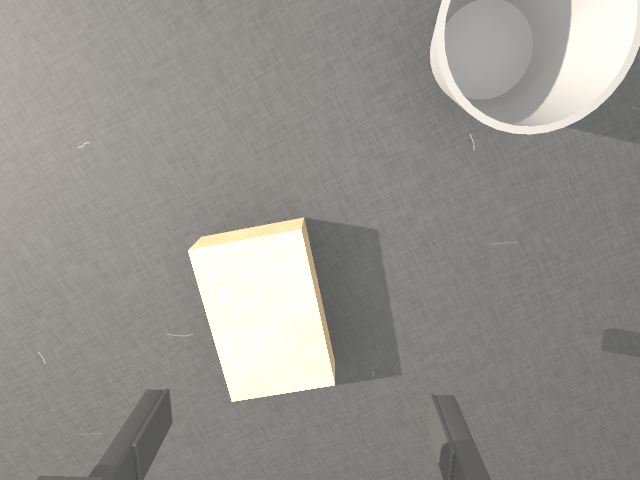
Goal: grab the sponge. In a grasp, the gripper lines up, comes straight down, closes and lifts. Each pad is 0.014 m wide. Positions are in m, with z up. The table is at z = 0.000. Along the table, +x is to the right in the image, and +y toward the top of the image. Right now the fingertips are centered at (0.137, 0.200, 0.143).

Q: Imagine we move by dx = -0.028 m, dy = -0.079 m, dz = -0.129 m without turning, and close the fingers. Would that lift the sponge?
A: No.
